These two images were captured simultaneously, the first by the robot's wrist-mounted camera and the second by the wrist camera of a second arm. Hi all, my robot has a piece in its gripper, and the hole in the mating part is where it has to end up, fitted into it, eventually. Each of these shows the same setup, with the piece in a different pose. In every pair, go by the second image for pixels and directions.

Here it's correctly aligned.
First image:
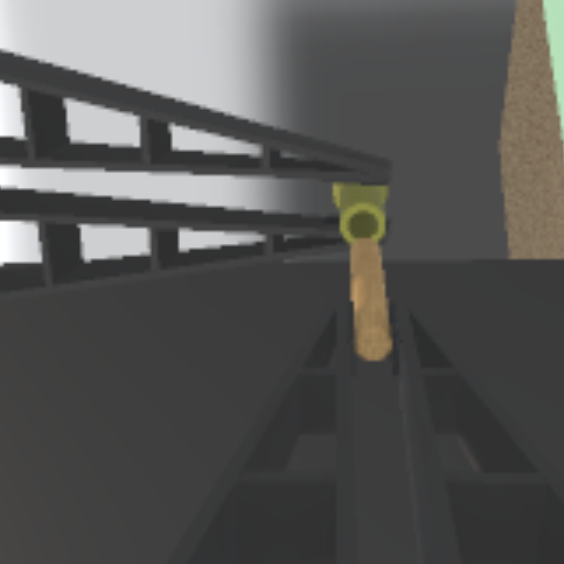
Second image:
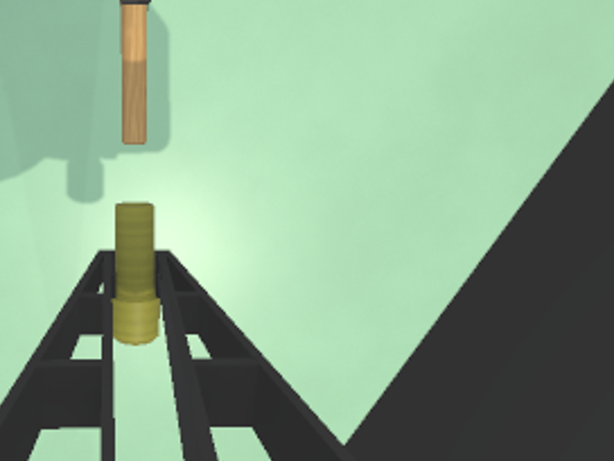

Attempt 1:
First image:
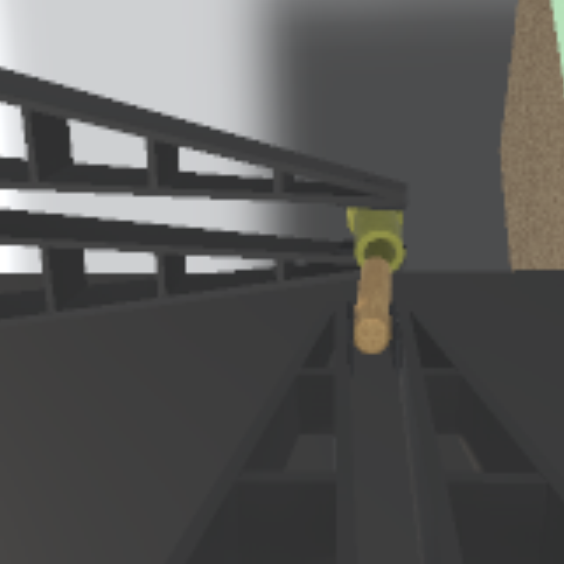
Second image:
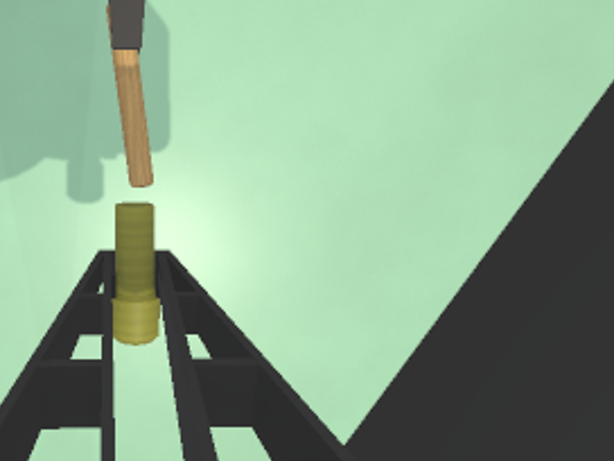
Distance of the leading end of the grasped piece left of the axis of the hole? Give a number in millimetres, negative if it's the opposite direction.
-2.0
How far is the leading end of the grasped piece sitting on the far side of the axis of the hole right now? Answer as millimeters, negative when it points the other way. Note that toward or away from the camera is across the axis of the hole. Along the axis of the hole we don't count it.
-0.9
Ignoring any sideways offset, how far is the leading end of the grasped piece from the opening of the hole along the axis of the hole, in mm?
5.0 mm

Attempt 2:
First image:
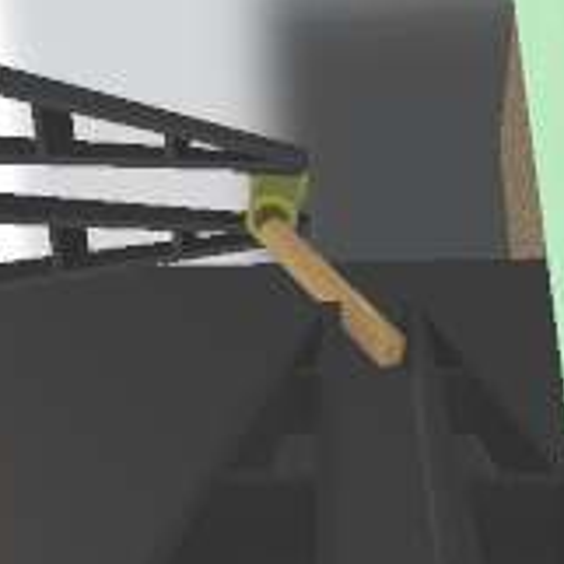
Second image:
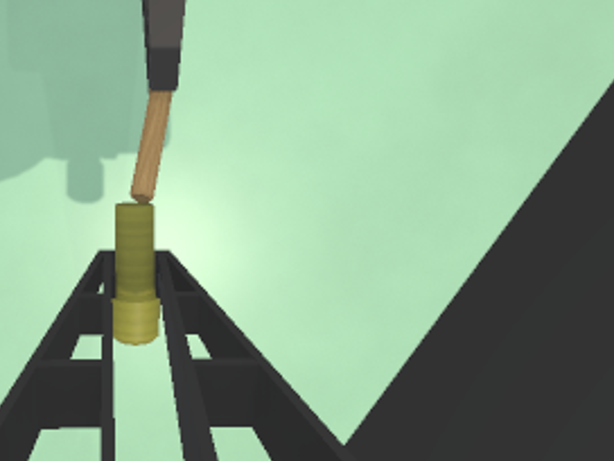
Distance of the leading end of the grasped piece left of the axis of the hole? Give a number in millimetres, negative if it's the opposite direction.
-1.8
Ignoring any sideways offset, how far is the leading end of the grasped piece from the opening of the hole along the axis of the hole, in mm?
1.6 mm

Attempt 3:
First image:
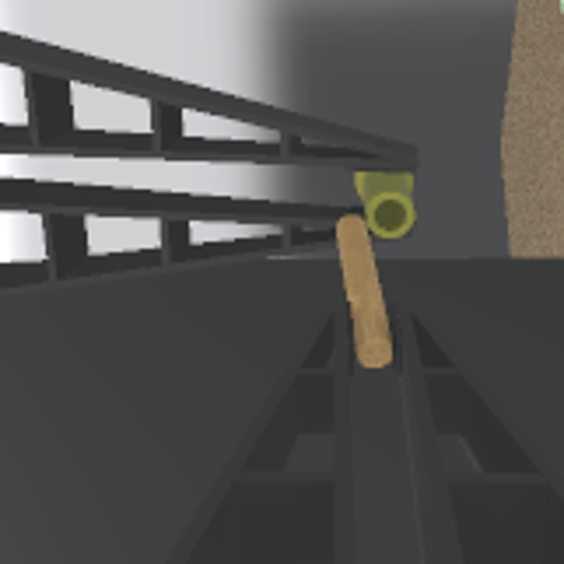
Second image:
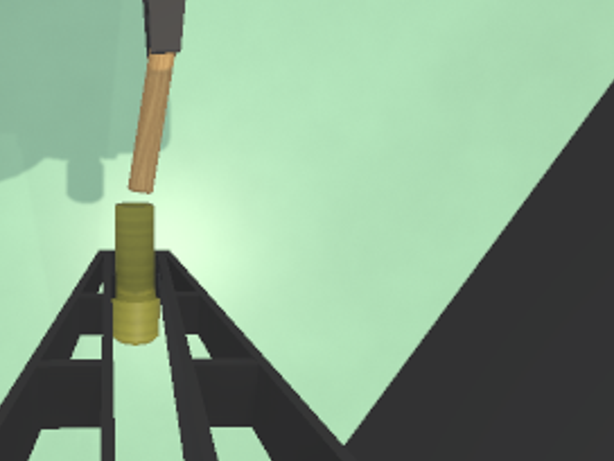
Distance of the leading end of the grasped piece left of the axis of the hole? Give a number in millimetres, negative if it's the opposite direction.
-1.4
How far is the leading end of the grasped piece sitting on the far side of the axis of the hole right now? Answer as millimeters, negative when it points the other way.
-8.5
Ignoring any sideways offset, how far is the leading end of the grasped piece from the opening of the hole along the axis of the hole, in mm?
4.0 mm

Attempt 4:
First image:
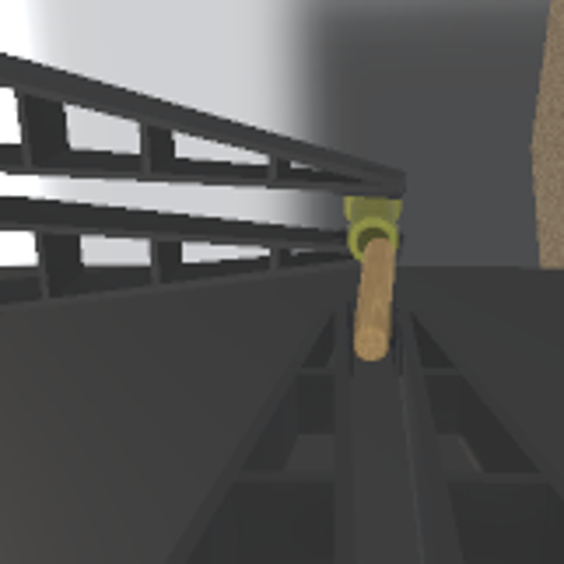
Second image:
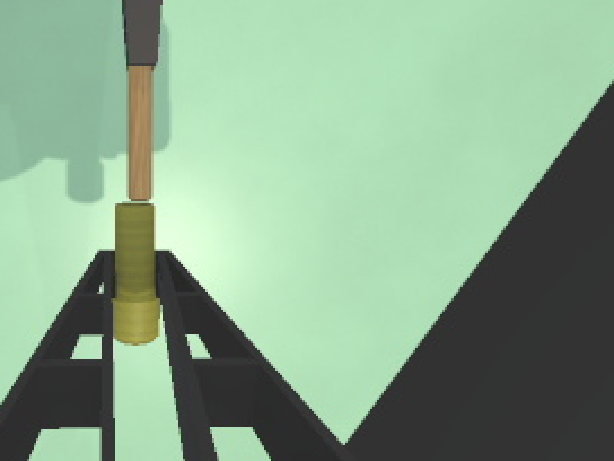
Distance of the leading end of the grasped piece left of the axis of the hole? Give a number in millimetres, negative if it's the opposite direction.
-1.5
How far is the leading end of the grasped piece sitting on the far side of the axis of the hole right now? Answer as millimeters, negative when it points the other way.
+1.5
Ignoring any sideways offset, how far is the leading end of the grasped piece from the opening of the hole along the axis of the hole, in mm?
1.0 mm

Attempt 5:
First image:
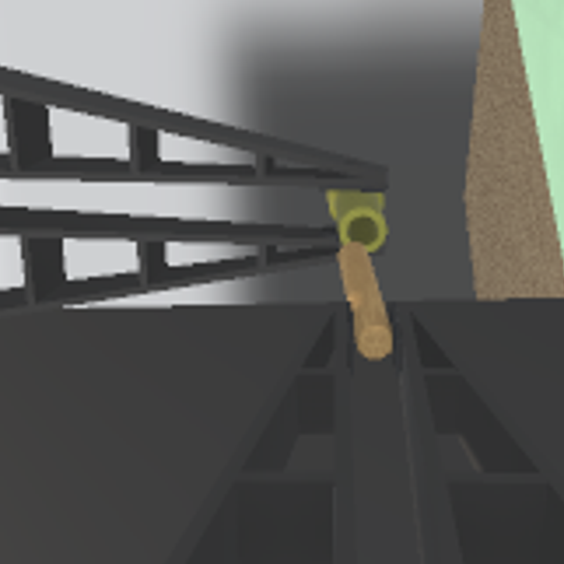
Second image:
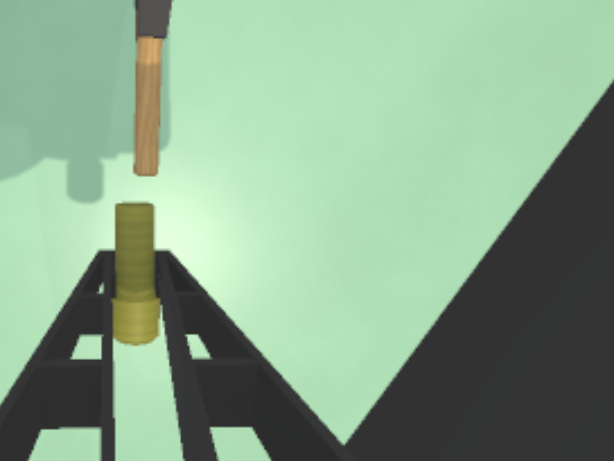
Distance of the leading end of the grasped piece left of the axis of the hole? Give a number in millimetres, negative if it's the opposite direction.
-3.0
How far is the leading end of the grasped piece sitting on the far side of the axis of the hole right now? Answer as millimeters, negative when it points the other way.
-2.5
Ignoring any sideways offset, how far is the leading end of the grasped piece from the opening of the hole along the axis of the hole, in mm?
7.8 mm
